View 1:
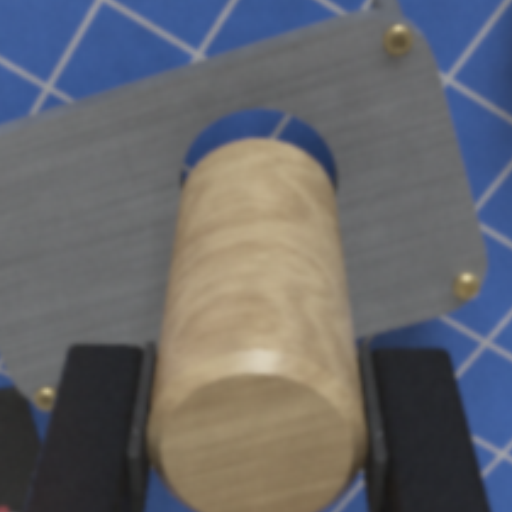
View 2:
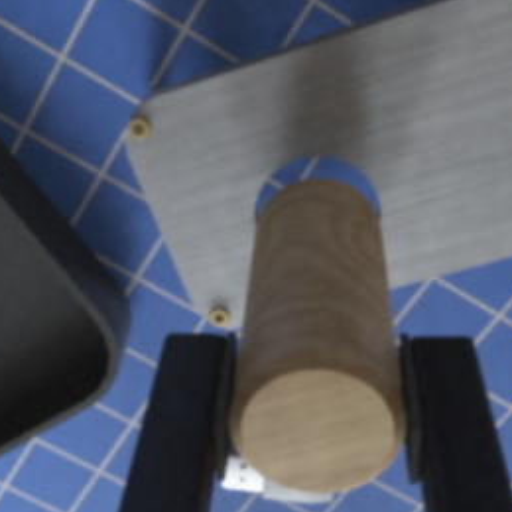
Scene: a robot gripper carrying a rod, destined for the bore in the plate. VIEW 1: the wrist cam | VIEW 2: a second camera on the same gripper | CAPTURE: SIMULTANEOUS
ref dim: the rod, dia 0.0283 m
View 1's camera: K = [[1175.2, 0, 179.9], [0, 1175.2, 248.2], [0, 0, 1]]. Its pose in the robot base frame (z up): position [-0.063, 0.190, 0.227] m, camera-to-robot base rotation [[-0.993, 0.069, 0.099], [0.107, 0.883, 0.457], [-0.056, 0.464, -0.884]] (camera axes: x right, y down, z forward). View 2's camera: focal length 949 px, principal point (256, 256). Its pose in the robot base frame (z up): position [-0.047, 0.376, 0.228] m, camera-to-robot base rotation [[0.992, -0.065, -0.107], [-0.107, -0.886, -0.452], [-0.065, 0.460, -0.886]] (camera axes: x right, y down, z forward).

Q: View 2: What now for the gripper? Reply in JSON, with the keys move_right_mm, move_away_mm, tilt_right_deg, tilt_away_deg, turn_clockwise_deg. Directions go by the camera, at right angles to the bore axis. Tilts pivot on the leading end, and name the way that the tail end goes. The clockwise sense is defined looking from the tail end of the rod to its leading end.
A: {"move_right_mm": -0.3, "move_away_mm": 0.4, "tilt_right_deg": 0, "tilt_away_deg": 0, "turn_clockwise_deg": 0}
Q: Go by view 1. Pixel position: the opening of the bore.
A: (258, 182)
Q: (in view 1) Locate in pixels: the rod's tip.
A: (257, 207)
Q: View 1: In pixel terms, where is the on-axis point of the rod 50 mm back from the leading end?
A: (256, 356)
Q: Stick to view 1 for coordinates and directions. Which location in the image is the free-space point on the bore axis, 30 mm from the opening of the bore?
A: (259, 257)
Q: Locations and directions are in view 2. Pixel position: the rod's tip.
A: (318, 232)
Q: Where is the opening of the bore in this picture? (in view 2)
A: (317, 215)
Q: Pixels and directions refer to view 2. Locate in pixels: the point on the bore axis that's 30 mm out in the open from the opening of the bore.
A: (316, 276)
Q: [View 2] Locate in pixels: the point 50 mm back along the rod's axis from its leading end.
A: (317, 354)
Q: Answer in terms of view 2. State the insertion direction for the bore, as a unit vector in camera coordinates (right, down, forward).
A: [0.06, -0.46, 0.89]
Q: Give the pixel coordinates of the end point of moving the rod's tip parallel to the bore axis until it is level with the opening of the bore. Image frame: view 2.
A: (318, 213)
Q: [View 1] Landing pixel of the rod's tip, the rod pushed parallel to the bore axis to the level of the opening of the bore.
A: (257, 184)
